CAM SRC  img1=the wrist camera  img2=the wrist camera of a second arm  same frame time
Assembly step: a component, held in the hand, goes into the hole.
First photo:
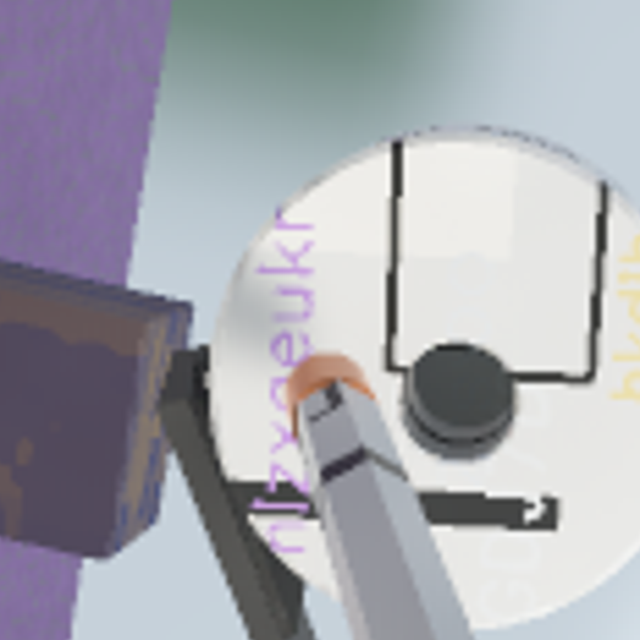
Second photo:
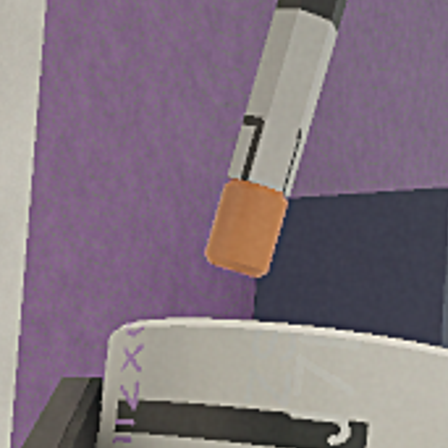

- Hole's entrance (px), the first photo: (457, 402)
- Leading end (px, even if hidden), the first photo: (326, 392)
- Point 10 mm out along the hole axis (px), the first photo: (452, 417)
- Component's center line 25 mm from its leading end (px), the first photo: (351, 463)
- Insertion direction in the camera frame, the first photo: [0.09, -0.36, 0.93]
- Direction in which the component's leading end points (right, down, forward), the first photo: [-0.11, -0.47, 0.88]
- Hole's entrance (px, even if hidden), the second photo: (313, 357)
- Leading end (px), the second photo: (233, 270)
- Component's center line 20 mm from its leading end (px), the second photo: (276, 126)
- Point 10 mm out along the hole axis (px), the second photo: (323, 282)
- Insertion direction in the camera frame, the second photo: [-0.13, 0.99, 0.00]
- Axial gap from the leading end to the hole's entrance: 11.3 mm
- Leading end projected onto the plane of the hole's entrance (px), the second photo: (223, 351)
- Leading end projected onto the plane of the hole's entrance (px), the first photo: (337, 377)
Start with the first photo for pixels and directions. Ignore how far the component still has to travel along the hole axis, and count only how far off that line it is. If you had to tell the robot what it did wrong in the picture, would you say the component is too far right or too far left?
I'd say it's too far left.
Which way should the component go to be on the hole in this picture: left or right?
right
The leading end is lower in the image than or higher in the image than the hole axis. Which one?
Higher
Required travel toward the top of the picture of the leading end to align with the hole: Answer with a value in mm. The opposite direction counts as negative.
-2.6
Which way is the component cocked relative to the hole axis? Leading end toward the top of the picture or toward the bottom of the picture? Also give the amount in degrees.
7° up
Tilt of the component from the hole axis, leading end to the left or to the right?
Left
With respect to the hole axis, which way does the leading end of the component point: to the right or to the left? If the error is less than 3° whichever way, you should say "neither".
Left
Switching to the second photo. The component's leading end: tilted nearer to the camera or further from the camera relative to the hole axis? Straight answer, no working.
Further
